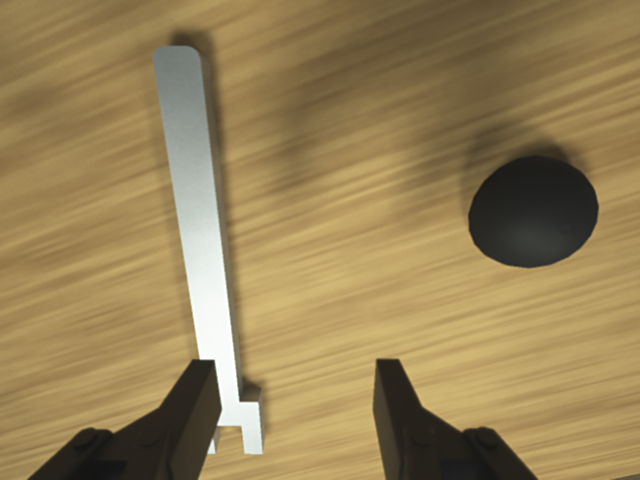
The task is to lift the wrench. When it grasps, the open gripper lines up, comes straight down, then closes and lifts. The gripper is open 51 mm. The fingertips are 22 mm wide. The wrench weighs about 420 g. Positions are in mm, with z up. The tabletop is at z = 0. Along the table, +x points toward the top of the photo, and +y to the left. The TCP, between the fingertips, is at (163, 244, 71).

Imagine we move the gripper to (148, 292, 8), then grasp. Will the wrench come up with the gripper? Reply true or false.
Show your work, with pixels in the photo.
Open fingertips: (168, 314) and (263, 314)
Their height above the table: 8 mm
Way in: clear.
The fingers overlap it by 3 mm from their tips.
Width at the pads: 18 mm
Once gripped, the pads press on it head-on.
Weight: about 420 g
Center of mass: (214, 310), 0 mm horizontally from the middle of where it's gripped
The pads can hold that.
Answer: true
